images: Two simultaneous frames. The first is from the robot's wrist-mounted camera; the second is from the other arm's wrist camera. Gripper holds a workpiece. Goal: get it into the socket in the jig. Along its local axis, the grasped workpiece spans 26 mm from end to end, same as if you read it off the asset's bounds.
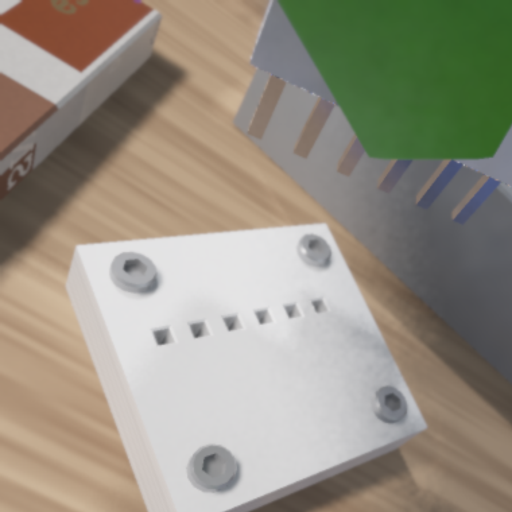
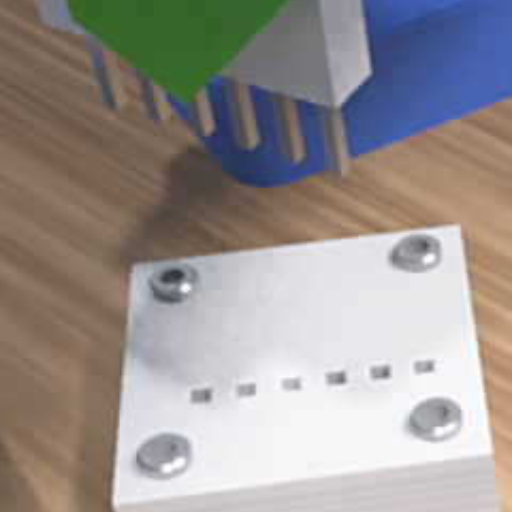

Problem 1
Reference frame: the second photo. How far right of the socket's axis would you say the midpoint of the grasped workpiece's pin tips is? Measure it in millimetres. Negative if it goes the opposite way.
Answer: -2.0

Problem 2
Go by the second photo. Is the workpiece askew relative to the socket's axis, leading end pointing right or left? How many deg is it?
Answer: Left, 2°

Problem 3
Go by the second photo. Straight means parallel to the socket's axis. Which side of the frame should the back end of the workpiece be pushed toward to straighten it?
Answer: Left

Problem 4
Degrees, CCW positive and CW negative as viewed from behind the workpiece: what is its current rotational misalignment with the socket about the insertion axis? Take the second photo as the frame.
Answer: -33°

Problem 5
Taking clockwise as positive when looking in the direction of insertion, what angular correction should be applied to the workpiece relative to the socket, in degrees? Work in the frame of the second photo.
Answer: -33°
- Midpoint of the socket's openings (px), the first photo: (249, 319)
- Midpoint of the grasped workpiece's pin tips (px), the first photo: (363, 178)
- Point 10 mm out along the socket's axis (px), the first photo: (274, 284)
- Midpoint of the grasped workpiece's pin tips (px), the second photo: (225, 137)
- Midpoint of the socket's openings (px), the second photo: (311, 379)
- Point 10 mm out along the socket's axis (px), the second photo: (294, 313)
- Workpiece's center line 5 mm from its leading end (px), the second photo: (215, 93)
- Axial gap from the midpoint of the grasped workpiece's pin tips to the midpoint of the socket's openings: 33.0 mm
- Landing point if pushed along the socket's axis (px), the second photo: (294, 381)
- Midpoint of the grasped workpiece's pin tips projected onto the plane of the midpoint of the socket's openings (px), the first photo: (261, 317)

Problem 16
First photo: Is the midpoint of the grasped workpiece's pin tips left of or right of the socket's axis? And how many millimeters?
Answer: Right, 1.3 mm

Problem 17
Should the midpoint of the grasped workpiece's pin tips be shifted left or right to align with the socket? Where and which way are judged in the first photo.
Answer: Left
